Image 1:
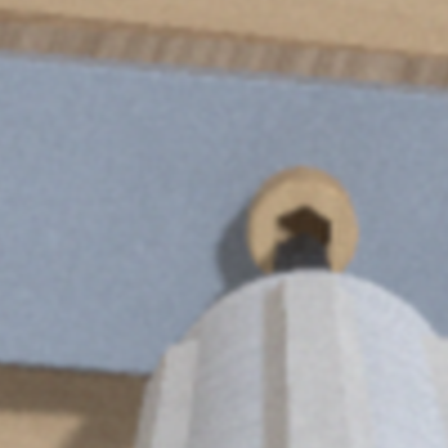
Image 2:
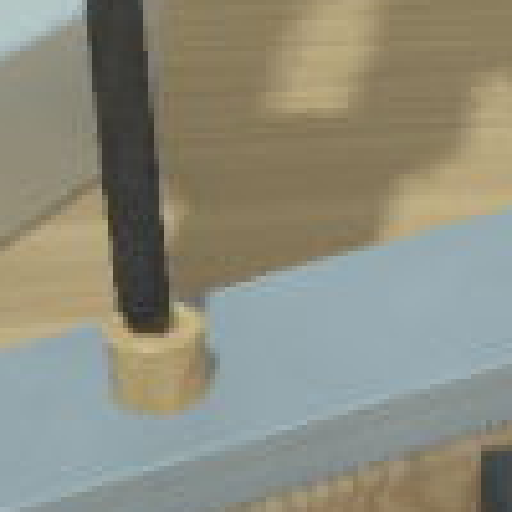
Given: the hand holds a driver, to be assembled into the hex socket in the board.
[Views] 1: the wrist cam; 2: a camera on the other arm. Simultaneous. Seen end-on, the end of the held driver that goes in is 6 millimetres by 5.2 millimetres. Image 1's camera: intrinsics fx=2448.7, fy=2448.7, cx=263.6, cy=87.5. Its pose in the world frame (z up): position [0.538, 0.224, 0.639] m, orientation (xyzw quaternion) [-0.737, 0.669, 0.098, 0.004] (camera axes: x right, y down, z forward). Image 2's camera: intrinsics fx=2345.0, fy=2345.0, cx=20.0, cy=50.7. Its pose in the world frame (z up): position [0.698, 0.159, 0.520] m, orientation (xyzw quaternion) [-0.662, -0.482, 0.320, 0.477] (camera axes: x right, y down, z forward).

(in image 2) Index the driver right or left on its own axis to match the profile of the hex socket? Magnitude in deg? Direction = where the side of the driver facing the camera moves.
right, 1°
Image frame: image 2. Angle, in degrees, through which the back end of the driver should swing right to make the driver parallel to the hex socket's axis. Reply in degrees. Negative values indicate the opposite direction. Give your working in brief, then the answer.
Tip at (143, 311)
30 mm back along its center line: (118, 56)
If it were straight, that would be at (116, 57)
The difference has a component of 2.0 px right
At about 9.74 px/mm, that's 2.0 / 9.74 = 0.2 mm
Its back end leans asin(0.2 / 30) = 0° that way
Answer: 0
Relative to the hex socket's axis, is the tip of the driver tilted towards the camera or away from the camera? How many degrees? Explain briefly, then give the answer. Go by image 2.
If it were straight, the driver would be seen about 61° from end-on
It's seen about 61° from end-on
Its back end leans 61 - 61 = 0°
Answer: 0°
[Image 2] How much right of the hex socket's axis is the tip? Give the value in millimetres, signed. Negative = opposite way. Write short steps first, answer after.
Tip at (143, 311), hex socket at (152, 323)
Gap along the axis ≈ 0.2 mm
Pushed straight in, it lands at (143, 313)
Its miss has a component of 7.7 px left
Scale that way ≈ 9.33 px/mm
Offset = 7.7 / 9.33 = 0.8 mm
Answer: -0.8
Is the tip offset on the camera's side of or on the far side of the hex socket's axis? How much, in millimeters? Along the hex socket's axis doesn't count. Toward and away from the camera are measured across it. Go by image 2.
far side, 2.3 mm
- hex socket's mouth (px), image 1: (302, 235)
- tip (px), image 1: (300, 260)
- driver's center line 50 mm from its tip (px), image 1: (309, 399)
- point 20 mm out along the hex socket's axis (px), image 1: (308, 280)
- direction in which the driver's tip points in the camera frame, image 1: [0.00, -0.14, 0.99]
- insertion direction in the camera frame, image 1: [-0.01, -0.14, 0.99]
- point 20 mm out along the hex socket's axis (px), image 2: (134, 155)
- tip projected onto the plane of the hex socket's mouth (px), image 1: (300, 260)
